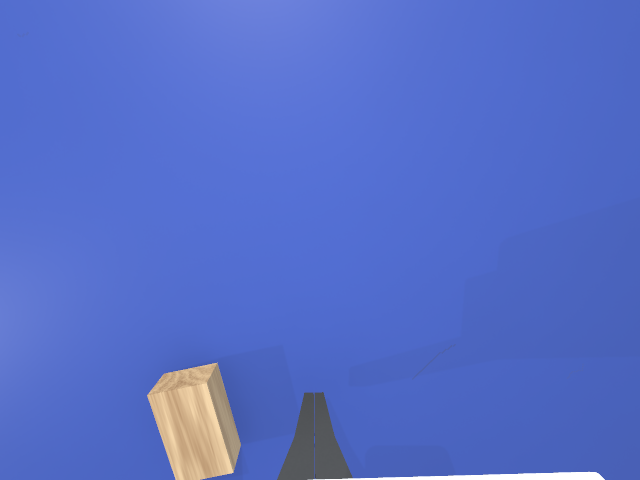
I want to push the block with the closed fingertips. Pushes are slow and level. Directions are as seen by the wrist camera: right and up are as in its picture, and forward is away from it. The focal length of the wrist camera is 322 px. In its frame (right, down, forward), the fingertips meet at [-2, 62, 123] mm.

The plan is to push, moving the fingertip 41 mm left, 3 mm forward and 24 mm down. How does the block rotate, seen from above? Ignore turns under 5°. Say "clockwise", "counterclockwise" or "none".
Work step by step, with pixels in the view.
The push goes from [314, 401] to [208, 459].
In the view, it goes mostly left.
The center of mass is at [197, 421]. Projected to the push's height, it's at [196, 425].
The push's line passes below the center of mass.
Pushing left, below the center of mass, turns it clockwise.
Answer: clockwise

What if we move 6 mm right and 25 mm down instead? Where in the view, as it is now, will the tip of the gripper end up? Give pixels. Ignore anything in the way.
[330, 467]
